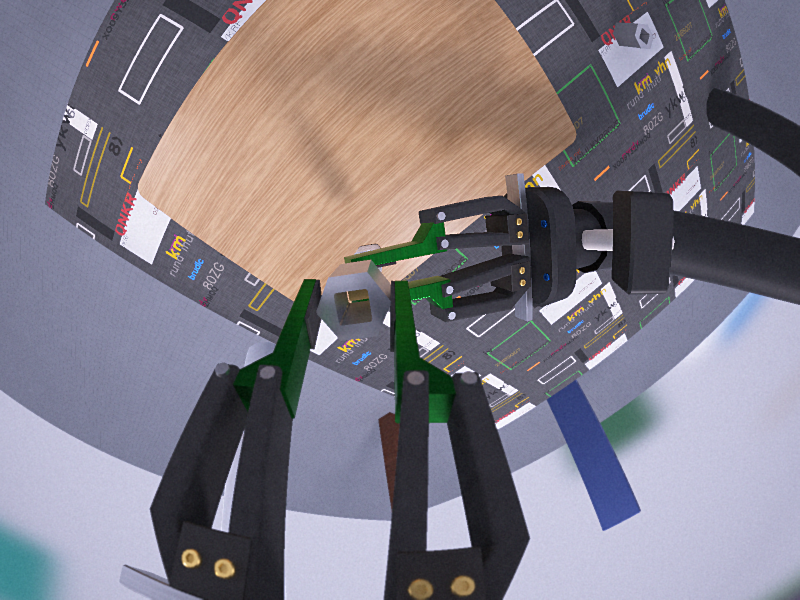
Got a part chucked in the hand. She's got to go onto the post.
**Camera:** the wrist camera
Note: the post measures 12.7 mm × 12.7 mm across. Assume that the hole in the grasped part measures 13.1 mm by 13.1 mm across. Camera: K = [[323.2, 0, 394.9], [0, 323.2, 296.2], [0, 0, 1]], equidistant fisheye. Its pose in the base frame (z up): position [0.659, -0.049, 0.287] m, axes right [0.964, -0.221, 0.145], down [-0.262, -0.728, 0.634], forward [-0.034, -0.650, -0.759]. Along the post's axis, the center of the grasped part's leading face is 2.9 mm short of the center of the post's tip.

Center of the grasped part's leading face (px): (359, 288)
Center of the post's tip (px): (360, 286)
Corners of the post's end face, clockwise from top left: (345, 275), (371, 272), (375, 297), (349, 301)
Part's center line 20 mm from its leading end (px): (356, 299)
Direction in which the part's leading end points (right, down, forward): [-0.02, -0.26, 0.97]
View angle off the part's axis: 14°
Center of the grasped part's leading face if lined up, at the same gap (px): (359, 288)
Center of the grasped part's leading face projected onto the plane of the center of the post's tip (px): (360, 286)
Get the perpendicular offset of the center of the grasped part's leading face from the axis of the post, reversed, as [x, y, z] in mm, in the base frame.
[-0.1, 0.1, 0.0]
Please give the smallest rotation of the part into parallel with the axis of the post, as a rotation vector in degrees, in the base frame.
[0, 1, 0]
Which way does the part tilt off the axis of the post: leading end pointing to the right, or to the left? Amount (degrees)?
Right, 1°
